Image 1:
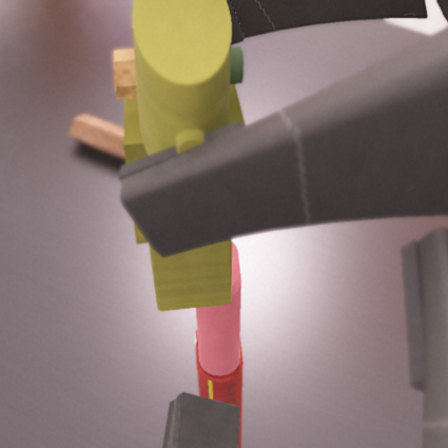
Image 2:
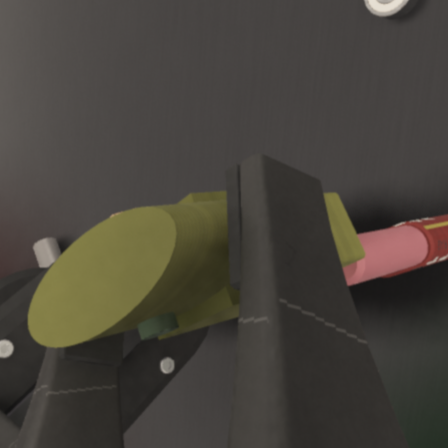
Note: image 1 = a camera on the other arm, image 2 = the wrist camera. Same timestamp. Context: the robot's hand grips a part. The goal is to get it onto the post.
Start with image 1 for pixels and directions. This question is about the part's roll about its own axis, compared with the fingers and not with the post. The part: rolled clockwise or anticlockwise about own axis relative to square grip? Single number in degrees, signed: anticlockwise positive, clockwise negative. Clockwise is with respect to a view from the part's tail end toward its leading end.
3

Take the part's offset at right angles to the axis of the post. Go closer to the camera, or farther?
Farther.

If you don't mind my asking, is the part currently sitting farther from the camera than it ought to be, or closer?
closer

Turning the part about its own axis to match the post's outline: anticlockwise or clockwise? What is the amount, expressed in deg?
4° clockwise
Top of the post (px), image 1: (216, 262)
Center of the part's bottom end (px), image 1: (189, 266)
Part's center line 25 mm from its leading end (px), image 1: (184, 159)
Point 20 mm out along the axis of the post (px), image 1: (216, 180)
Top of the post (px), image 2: (324, 267)
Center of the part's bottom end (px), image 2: (310, 244)
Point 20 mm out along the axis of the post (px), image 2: (256, 284)
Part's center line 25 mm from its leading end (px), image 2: (221, 261)
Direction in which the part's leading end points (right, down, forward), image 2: [0.76, -0.05, 0.65]
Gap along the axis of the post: 0.4 mm
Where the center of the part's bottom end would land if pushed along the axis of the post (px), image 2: (311, 244)
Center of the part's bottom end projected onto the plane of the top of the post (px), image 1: (189, 267)

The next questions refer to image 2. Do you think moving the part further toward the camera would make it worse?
No

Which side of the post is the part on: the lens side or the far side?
the far side
